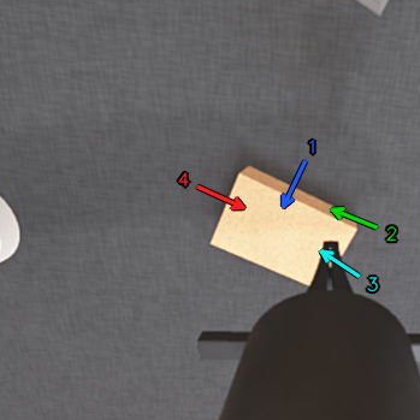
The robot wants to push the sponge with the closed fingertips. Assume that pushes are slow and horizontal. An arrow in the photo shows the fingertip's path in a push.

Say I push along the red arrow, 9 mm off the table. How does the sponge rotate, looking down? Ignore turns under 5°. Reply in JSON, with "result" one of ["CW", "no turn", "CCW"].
{"result": "no turn"}
